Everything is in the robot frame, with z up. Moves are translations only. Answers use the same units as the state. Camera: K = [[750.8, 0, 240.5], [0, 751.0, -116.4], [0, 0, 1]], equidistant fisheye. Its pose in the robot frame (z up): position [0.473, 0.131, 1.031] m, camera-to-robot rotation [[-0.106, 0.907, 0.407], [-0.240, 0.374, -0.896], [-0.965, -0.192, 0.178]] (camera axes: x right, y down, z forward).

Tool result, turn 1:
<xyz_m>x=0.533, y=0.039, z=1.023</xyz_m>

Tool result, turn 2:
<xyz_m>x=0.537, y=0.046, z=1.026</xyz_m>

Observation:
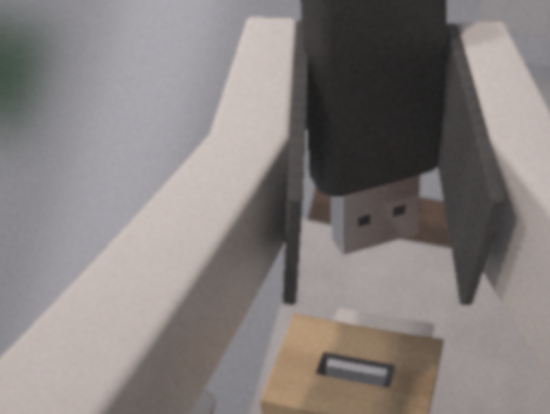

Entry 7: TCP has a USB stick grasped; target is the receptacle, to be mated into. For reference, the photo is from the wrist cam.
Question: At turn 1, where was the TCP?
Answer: x=0.533, y=0.039, z=1.023

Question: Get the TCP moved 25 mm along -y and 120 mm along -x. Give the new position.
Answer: x=0.417, y=0.021, z=1.026

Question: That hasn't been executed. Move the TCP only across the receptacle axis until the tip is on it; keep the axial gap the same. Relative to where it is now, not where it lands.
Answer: x=0.000, y=0.009, z=0.000
